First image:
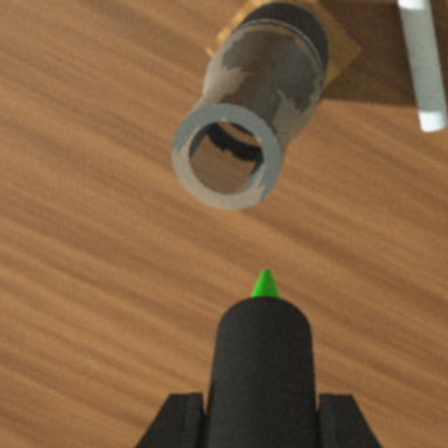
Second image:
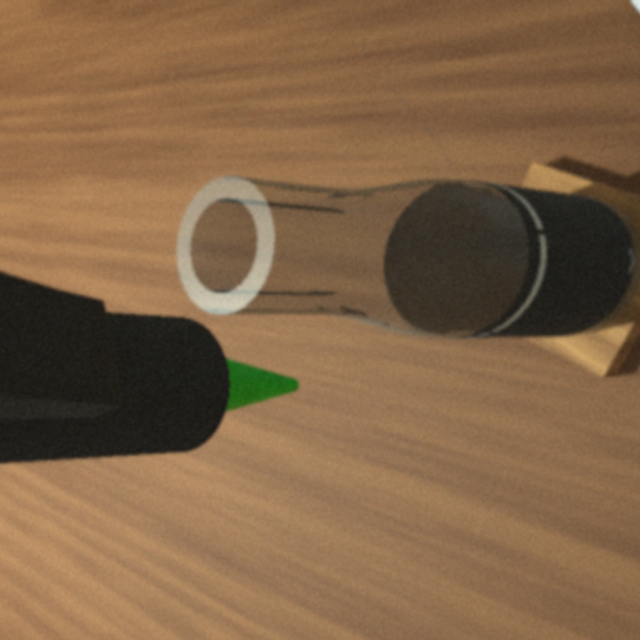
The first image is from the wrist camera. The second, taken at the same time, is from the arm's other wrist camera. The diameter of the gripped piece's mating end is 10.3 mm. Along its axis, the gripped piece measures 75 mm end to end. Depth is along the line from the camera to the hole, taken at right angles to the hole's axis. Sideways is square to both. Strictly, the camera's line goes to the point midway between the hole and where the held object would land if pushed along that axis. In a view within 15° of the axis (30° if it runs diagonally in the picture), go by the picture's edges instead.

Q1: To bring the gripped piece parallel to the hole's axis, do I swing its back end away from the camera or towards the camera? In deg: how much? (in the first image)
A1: away, 2 degrees

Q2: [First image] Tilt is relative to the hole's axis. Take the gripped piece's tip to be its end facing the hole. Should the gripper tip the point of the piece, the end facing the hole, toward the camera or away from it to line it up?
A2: Toward the camera

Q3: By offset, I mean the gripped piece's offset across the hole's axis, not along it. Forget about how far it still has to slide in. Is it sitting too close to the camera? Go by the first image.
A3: No

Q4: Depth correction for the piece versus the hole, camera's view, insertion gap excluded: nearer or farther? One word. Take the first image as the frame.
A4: nearer

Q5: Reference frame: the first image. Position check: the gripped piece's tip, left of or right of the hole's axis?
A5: right

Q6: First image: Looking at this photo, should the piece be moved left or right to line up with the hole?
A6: It should be moved left.
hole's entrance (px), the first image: [225, 158]
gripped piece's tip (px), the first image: [266, 273]
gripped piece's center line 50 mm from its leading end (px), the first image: [261, 424]
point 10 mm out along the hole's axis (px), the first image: [216, 177]
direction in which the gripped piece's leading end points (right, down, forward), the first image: [-0.01, -0.51, 0.86]
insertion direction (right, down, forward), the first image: [0.10, -0.52, 0.85]
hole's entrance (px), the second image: [222, 246]
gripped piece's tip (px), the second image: [293, 385]
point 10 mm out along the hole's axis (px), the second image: [174, 243]
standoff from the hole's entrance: 0.3 mm
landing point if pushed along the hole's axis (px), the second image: [294, 385]
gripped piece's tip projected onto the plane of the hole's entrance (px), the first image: [266, 272]

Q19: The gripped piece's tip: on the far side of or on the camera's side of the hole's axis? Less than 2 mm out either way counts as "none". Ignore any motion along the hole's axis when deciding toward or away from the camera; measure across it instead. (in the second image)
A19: camera's side

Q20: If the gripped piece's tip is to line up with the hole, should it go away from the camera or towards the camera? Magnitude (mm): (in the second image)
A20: away, 15.9 mm
